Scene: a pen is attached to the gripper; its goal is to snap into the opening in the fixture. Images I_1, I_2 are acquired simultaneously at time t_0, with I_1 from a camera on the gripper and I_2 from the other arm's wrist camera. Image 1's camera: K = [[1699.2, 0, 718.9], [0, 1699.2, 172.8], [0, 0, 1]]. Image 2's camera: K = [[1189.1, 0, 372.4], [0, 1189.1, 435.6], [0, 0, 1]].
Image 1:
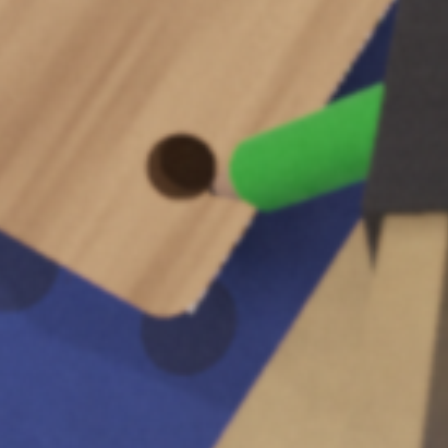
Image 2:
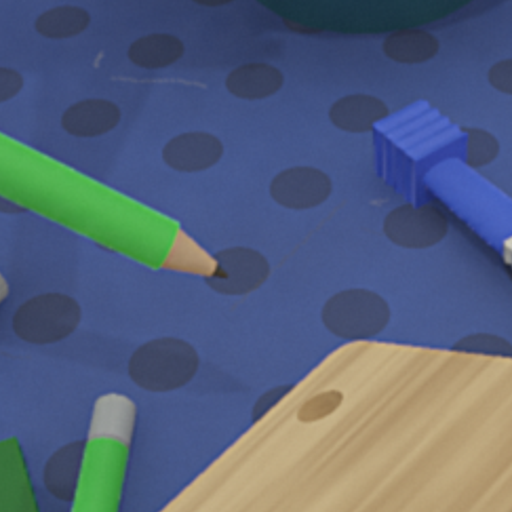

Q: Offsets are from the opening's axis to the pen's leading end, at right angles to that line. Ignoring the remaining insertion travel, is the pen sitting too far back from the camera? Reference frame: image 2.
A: Yes.
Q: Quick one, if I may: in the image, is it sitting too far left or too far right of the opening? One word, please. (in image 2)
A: left
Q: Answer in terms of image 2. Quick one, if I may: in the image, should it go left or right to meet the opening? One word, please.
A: right
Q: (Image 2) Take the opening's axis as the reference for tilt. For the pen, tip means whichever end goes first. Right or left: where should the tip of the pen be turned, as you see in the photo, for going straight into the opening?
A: left
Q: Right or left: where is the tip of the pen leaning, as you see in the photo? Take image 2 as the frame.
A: right
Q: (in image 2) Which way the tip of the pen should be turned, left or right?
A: It should be turned to the left.
